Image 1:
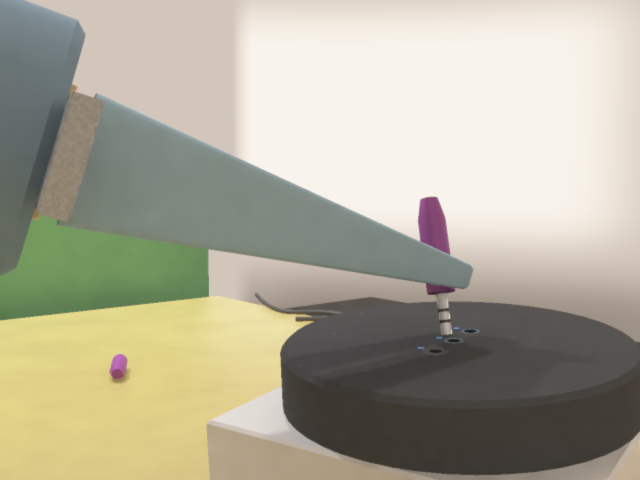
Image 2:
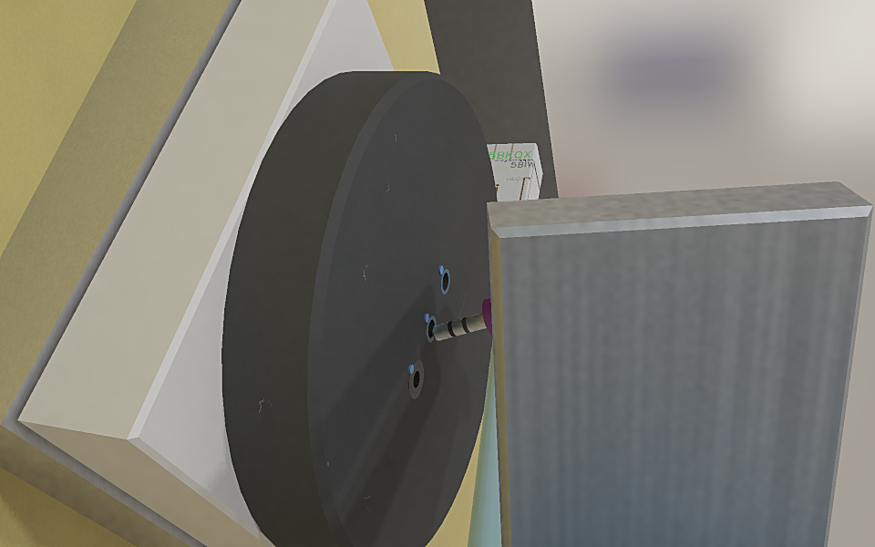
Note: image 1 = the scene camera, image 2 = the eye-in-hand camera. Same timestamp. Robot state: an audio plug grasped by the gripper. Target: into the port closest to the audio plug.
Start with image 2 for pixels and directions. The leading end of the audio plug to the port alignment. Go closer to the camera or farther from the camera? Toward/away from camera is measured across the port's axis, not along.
Farther
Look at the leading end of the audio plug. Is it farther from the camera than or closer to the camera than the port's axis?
Closer
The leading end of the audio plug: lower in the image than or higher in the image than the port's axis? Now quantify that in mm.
1.0 mm lower
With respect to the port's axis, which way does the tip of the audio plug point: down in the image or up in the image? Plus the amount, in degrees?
19° down
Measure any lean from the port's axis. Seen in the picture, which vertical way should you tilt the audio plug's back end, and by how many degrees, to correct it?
Down, 19°
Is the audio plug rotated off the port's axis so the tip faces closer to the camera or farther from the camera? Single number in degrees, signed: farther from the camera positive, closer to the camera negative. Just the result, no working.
+6
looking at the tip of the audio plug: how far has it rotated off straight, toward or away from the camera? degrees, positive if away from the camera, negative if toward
+6°
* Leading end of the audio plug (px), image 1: (447, 336)
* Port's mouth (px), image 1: (453, 340)
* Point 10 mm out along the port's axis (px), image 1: (453, 309)
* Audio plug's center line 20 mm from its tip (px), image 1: (438, 274)
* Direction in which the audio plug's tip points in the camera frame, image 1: [0.10, 0.97, -0.21]
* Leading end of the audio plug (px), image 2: (434, 333)
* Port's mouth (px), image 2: (431, 328)
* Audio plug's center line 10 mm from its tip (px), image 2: (474, 322)
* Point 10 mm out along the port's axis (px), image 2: (473, 333)
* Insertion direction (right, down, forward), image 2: [-0.94, -0.08, 0.34]
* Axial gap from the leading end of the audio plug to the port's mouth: 1.7 mm
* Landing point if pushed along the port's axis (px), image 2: (427, 333)
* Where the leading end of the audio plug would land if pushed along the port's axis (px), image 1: (447, 341)
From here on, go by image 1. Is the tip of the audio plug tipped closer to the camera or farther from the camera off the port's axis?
Closer
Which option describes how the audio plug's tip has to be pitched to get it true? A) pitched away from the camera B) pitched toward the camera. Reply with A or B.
A
